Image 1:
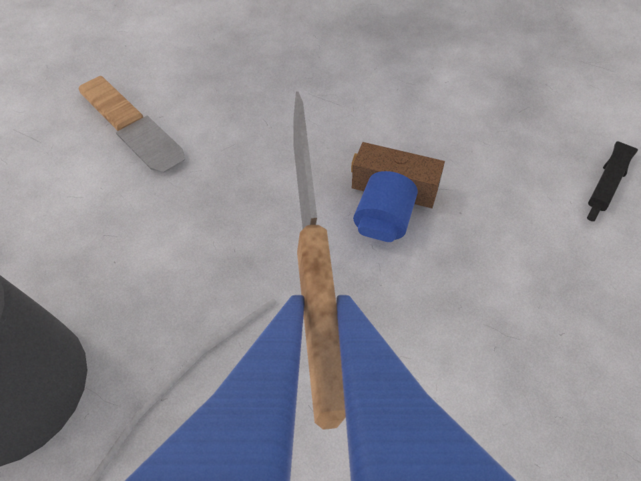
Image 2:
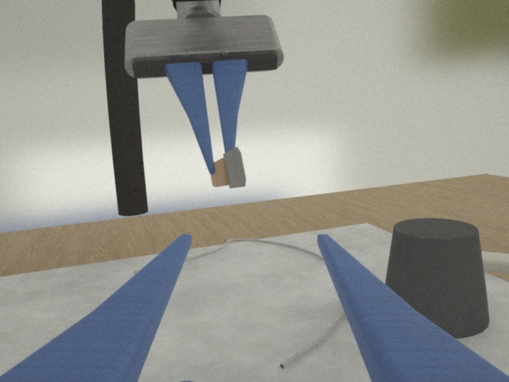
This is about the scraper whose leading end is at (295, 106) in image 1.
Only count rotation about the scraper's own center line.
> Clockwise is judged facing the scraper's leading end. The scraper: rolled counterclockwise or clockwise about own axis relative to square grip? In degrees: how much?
6 degrees counterclockwise
